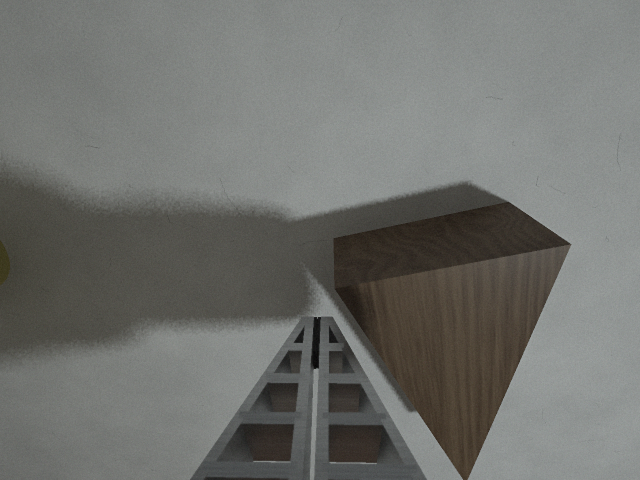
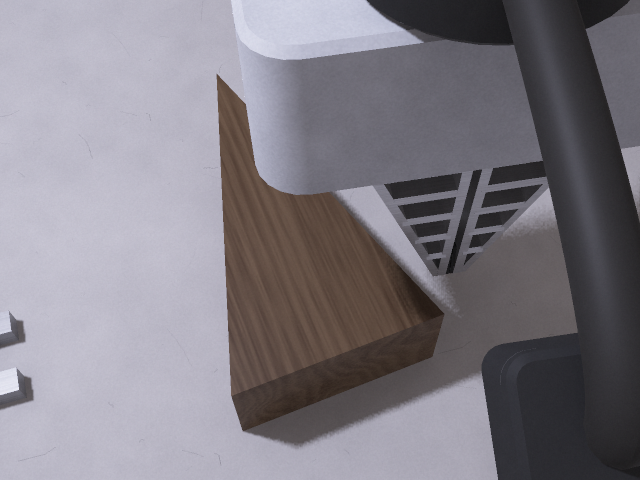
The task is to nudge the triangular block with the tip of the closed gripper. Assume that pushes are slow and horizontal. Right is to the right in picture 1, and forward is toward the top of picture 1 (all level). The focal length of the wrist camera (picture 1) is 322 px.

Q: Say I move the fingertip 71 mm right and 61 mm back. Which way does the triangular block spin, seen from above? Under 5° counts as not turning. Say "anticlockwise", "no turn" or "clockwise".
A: anticlockwise
